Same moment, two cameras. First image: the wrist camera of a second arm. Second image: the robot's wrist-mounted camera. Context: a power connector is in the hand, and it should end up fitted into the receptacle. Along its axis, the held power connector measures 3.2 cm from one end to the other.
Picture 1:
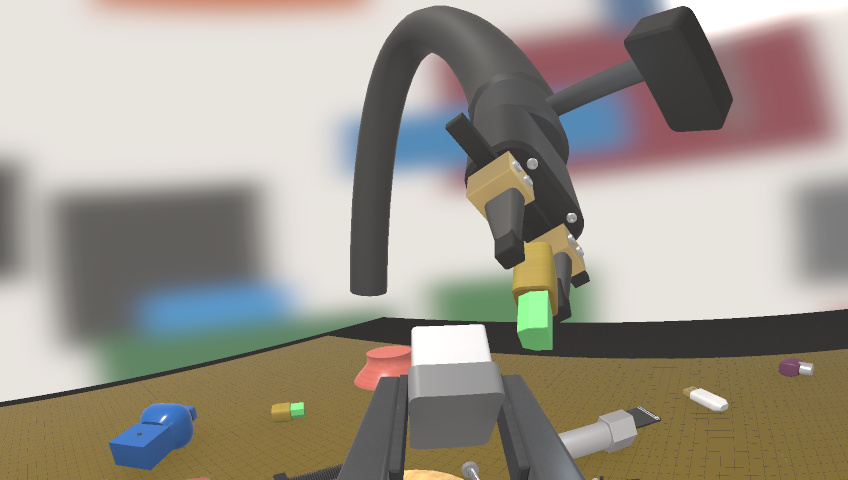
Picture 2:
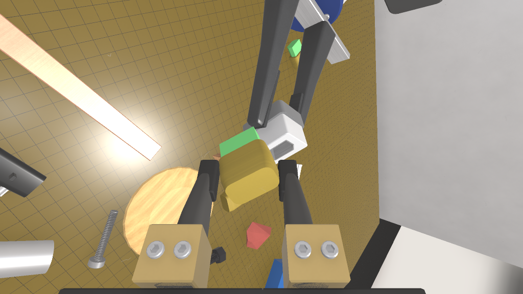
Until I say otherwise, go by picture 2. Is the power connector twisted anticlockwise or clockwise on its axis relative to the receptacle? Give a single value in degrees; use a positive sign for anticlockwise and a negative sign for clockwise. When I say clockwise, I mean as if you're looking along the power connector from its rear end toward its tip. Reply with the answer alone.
-20.9

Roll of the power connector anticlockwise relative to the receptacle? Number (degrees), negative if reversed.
-20.9

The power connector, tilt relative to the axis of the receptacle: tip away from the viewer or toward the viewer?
Away

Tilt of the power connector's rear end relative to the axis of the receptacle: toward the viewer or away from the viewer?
Toward

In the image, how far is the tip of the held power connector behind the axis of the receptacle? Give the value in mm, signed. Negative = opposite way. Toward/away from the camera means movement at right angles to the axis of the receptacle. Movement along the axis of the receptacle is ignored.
-23.5

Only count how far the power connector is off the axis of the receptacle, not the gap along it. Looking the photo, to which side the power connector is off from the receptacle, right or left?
Left

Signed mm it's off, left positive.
19.3 mm

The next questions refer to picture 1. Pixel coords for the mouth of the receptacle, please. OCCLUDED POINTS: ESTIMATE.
[445, 355]

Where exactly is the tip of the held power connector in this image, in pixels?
[534, 340]

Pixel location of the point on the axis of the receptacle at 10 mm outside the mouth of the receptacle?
[442, 331]

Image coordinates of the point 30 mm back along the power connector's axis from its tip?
[536, 264]

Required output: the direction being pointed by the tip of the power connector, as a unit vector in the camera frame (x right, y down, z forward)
[-0.16, 0.80, -0.57]

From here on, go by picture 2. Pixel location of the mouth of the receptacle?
[278, 151]

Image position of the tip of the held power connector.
[240, 142]

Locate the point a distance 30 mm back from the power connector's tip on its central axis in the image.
[251, 182]

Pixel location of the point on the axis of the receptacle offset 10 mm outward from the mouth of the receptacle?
[281, 166]

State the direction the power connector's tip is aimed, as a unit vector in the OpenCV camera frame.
[-0.21, -0.55, 0.81]

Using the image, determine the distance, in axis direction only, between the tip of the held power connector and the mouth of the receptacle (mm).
5.2 mm

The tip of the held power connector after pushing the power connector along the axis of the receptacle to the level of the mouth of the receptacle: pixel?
[239, 134]

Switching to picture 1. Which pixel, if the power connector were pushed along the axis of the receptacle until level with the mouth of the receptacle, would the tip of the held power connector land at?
[538, 352]
